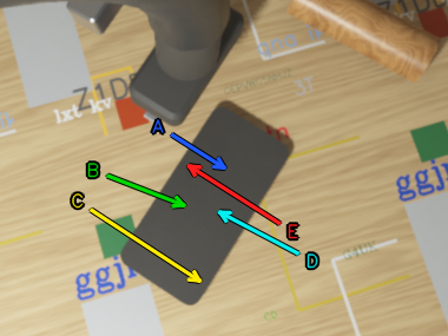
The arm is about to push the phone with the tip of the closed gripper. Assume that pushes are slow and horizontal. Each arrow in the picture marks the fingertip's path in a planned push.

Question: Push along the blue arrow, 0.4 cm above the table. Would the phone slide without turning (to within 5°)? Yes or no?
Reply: No
